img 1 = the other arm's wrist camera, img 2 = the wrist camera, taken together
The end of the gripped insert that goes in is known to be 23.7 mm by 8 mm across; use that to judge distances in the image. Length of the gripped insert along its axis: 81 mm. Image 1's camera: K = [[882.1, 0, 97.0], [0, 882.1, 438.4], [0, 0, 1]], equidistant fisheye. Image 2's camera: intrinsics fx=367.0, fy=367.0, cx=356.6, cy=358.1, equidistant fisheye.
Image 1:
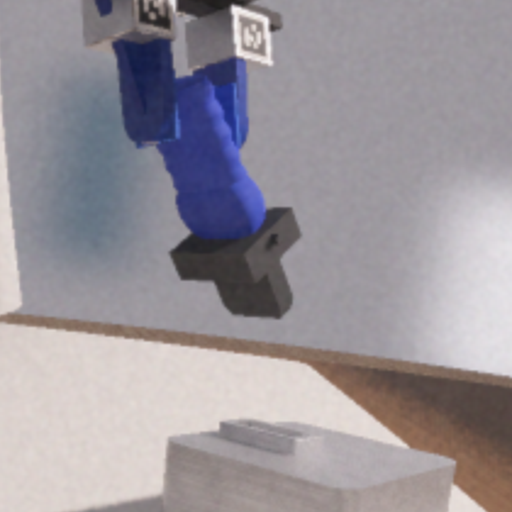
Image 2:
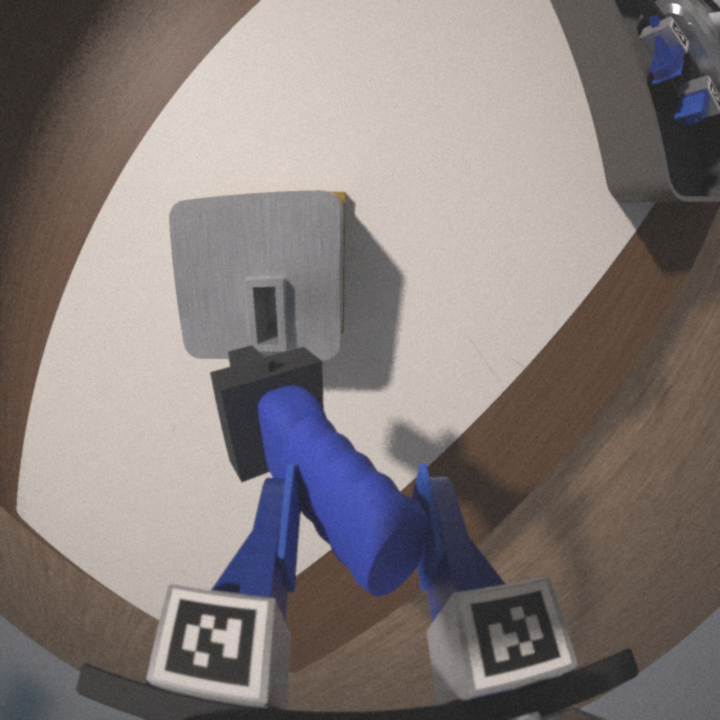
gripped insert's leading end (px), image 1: (261,311)
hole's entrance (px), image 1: (271,428)
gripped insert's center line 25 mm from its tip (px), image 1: (236,246)
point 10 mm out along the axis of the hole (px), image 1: (274,398)
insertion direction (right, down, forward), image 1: [-0.07, 0.98, 0.21]
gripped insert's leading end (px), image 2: (241,376)
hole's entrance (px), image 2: (265,316)
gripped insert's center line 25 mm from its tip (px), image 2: (270,413)
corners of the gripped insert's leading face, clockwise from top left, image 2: (227,351), (247,346), (253,398), (236,403)
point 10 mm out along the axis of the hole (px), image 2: (259,324)
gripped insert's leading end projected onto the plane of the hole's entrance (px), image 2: (266,335)
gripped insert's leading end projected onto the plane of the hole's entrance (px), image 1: (251,422)

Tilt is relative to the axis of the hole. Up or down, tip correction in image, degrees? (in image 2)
Down 3°

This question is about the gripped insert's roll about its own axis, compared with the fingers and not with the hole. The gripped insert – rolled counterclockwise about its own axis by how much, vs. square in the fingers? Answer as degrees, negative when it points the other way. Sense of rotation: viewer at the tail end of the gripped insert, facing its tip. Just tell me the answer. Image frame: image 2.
1

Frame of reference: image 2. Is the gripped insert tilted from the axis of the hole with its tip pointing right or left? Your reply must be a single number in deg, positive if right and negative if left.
-35

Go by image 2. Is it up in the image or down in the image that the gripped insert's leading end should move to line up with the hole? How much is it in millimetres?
8.8 mm up

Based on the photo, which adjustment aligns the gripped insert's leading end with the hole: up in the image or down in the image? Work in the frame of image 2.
up

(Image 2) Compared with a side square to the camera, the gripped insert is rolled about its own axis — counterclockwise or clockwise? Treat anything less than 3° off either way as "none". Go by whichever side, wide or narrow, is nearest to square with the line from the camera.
clockwise
